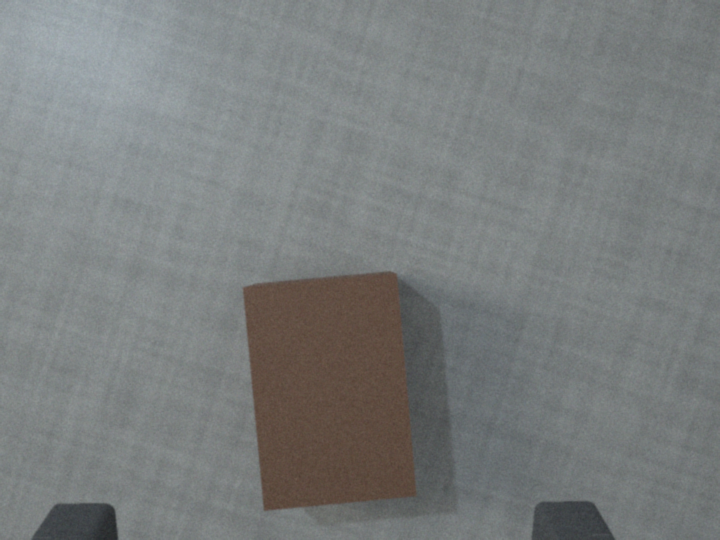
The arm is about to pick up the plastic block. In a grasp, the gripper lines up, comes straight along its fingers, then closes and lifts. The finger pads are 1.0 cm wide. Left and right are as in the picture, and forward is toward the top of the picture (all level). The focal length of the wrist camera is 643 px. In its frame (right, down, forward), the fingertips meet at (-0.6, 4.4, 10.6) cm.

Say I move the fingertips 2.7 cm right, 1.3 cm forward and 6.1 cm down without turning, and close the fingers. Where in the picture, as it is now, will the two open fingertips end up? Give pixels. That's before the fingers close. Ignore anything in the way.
(308, 381) and (568, 381)

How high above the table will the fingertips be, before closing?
1.6 cm

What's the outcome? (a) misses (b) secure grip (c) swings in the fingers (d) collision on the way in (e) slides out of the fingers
d
